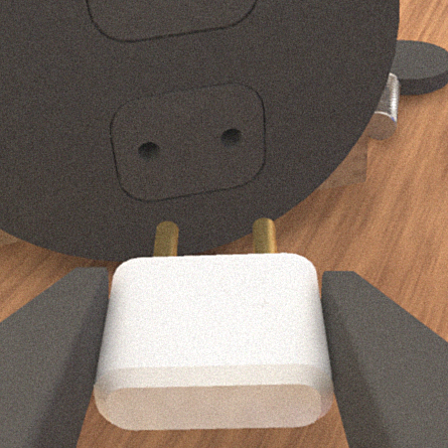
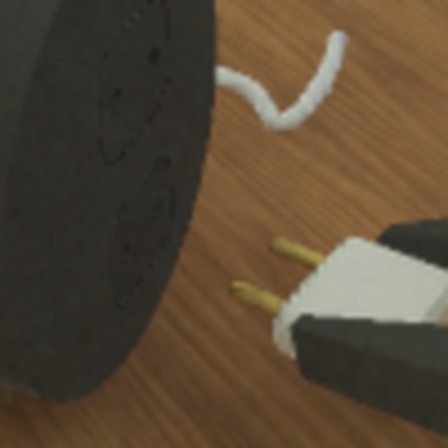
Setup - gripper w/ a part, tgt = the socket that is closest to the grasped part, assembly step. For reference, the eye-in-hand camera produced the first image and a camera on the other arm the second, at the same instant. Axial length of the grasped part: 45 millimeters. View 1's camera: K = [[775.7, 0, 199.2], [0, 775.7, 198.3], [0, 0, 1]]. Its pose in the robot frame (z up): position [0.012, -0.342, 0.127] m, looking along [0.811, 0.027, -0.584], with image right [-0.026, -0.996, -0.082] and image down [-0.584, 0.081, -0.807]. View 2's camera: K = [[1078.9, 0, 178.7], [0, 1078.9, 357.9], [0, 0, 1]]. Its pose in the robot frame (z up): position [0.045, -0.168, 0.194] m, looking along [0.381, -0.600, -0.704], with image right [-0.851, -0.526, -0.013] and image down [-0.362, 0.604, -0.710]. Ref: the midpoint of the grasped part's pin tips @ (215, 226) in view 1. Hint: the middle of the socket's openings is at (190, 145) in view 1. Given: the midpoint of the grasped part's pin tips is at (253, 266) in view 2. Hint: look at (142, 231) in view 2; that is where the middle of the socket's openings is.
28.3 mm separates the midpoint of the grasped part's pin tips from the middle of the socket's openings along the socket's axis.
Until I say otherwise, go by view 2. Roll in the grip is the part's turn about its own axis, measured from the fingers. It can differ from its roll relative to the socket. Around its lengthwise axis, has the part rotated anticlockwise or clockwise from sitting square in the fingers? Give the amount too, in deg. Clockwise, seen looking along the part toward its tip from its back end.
anticlockwise, 3 degrees
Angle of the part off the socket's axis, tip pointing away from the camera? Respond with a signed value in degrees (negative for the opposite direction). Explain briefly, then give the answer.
If it were straight, the part would be seen about 76° from end-on
It's seen about 67° from end-on
Its back end leans 76 - 67 = 9° nearer to the camera, so its tip points further from the camera
Answer: +9
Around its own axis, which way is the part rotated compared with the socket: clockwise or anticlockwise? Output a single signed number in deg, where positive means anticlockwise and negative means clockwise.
-1
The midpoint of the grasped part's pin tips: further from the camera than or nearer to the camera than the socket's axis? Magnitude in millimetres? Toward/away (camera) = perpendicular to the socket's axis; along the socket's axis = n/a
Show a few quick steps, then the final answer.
View 2: tip at (253, 266), socket at (142, 231)
View 1: tip at (215, 226), socket at (190, 145)
Let g be the gap along the axis, d the offset away from view 2's camera, and s the offset downward in view 2
s ≈ 1.5 mm
In view 2 it looks 27.1 mm out along the axis: 0.94 g + 0.35 d = 27.1
In view 1 it looks -0.3 mm across the axis (right is positive): 0.62 d - 0.78 s = -0.3
Solving: g = 28.3 mm, d = 1.4 mm
Answer: further, 1.4 mm
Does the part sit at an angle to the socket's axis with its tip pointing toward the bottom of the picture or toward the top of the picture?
up
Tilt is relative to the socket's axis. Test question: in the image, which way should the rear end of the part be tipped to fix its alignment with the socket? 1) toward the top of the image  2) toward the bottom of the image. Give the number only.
1
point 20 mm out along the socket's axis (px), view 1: (206, 195)
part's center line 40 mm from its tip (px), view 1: (213, 382)
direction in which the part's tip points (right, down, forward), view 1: [0.02, -0.58, 0.82]
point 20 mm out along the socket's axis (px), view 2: (220, 251)
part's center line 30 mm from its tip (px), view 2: (369, 313)
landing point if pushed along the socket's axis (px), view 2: (142, 237)
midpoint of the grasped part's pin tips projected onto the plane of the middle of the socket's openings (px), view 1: (191, 152)
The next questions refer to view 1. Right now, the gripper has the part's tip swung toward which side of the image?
Right
